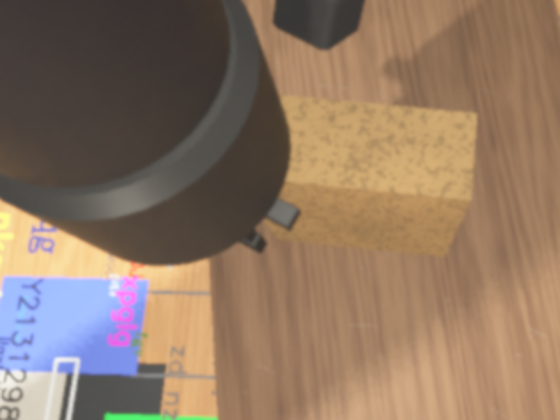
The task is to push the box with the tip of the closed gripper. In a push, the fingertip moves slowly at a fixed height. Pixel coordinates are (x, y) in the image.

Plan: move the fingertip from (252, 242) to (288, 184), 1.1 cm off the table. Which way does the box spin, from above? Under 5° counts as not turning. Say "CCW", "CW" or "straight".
CW
